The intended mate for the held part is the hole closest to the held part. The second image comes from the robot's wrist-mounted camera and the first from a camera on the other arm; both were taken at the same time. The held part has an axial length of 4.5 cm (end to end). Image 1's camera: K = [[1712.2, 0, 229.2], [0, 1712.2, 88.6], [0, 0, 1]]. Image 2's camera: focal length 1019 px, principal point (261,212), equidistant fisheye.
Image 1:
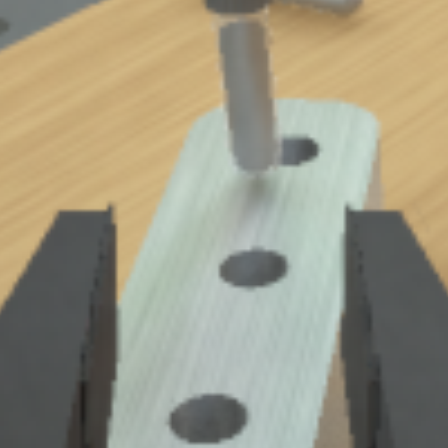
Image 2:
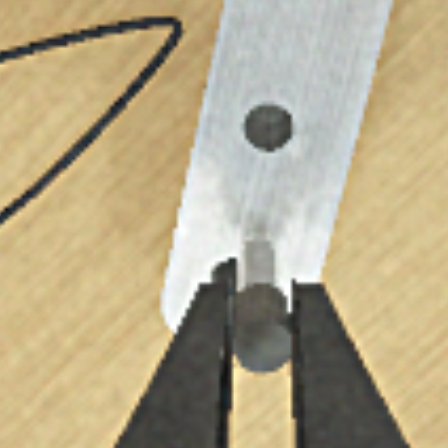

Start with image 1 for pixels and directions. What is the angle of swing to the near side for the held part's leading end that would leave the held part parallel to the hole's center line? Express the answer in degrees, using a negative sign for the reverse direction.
2

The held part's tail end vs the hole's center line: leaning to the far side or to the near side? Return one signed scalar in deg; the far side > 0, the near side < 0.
-2

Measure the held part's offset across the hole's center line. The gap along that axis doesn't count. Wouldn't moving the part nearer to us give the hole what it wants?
No

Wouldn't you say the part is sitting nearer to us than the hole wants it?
Yes
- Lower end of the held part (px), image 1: (257,174)
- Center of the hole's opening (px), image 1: (289,150)
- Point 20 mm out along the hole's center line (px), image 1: (280,36)
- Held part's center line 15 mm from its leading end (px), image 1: (248,89)
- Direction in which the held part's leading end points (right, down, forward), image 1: [0.10, 0.87, 0.48]
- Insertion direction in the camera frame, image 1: [0.08, 0.89, 0.45]
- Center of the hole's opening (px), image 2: (232,280)
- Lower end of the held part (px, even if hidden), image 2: (258,246)
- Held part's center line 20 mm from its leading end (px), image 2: (260,286)
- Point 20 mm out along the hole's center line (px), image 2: (229,325)
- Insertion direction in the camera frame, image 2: [0.00, -0.36, 0.93]
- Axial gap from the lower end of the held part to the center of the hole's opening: 0.0007 m
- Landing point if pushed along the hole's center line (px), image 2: (258,245)
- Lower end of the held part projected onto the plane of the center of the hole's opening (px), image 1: (257,178)
